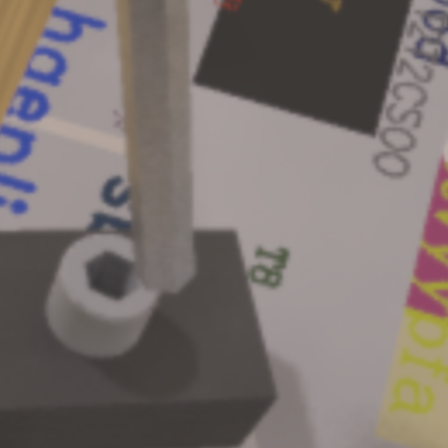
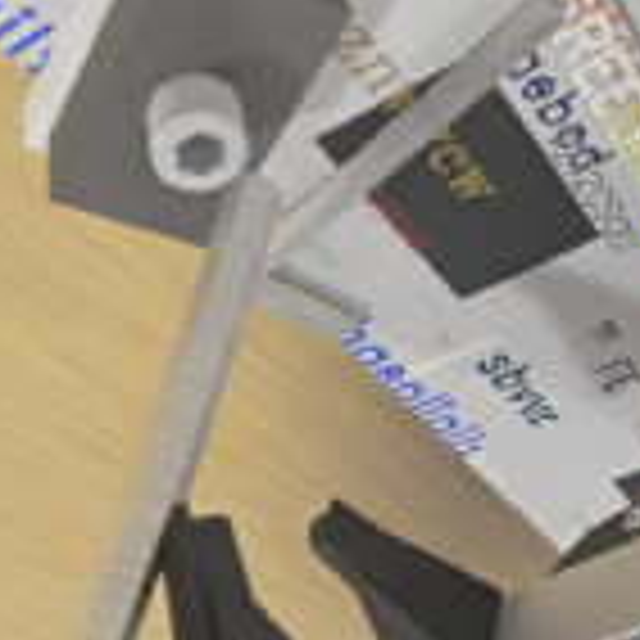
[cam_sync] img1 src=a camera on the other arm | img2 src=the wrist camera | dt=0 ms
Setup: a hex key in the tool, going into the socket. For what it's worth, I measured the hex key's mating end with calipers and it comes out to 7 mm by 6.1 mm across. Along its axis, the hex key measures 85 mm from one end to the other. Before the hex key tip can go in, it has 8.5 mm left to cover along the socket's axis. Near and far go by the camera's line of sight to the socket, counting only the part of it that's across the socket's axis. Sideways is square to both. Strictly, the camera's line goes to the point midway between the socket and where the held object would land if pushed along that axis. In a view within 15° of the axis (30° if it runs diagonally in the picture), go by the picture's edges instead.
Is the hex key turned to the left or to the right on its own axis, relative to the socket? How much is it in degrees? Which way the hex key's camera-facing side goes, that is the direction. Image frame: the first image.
Right, 11 degrees

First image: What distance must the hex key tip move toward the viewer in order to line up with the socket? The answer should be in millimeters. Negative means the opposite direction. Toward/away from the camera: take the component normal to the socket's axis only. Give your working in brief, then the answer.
The first image: tip at [164, 275], socket at [112, 275]
The second image: tip at [257, 188], socket at [200, 154]
Let g be the gap along the axis, d the offset away from the first image's camera, and s the offset to the right in the first image
s ≈ 5.7 mm
In the first image it looks 2.4 mm out along the axis: 0.59 g + 0.81 d - 0.03 s = 2.4
In the second image it looks 5.3 mm out along the axis: 0.61 g - 0.71 d - 0.34 s = 5.3
Solving: g = 8.4 mm, d = -3.0 mm
Final answer: -3.0

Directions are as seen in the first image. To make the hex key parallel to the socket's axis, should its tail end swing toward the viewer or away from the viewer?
Toward

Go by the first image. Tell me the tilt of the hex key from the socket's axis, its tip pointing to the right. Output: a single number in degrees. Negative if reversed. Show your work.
Tip at [164, 275]
30 mm back along its center line: [154, 59]
If it were straight, that would be at [248, 109]
The difference has a component of 107.3 px to the left
At about 10.19 px/mm, that's 107.3 / 10.19 = 10.5 mm
Its tail end leans asin(10.5 / 30) = 20° that way, so its tip points to the right
Final answer: 20

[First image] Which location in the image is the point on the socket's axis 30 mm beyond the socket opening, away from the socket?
[180, 120]

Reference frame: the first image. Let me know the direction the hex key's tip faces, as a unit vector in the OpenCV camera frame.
[0.08, 0.65, 0.75]

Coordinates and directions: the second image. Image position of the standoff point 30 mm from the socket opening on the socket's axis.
[225, 314]

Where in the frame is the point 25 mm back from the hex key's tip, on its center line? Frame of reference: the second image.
[207, 341]

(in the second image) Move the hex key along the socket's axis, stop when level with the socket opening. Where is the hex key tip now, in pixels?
[248, 147]

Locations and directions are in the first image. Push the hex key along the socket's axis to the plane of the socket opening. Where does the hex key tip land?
[145, 312]
